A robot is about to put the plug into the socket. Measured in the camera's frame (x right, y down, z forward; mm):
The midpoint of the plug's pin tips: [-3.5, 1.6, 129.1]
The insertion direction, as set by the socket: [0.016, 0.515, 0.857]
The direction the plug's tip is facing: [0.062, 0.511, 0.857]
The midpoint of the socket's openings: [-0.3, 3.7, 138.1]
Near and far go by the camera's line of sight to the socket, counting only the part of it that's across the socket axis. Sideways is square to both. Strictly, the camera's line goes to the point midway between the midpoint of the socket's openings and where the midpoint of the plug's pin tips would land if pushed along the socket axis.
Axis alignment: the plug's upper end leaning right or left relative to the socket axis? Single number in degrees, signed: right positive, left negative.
-2.6
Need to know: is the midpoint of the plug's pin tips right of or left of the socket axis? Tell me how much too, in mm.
3.3 mm left
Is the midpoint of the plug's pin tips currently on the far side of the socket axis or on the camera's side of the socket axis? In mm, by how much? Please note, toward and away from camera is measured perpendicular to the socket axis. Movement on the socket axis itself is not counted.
2.7 mm to the camera's side
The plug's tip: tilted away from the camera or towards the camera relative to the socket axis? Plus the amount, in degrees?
0.1 degrees away
